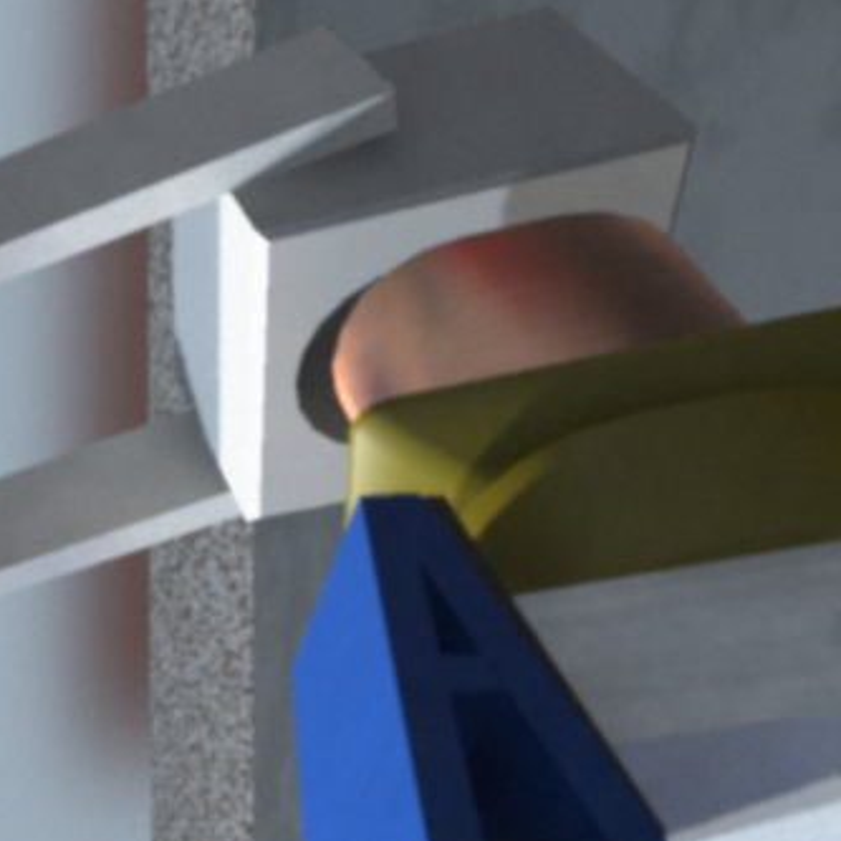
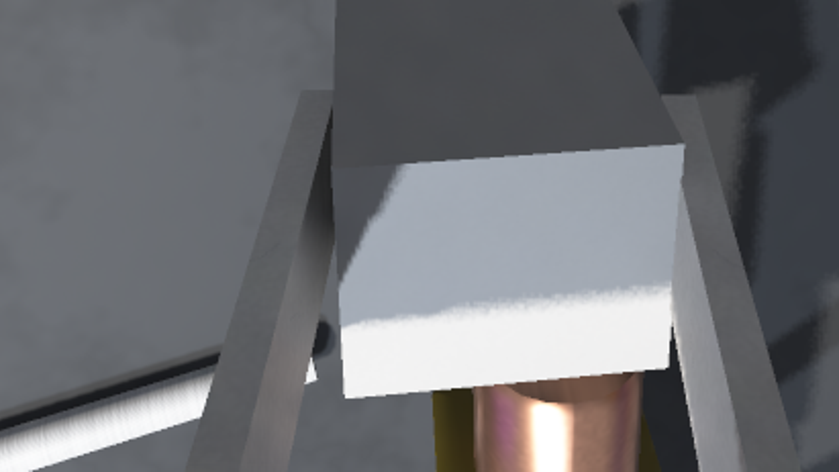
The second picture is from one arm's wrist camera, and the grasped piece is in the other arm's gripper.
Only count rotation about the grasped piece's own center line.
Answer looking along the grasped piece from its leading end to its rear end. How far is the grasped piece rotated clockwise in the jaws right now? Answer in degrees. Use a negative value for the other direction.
15
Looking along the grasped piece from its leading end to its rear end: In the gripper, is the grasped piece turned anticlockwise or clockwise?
clockwise
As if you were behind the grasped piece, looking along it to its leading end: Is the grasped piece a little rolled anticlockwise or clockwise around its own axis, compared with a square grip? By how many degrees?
15 degrees anticlockwise
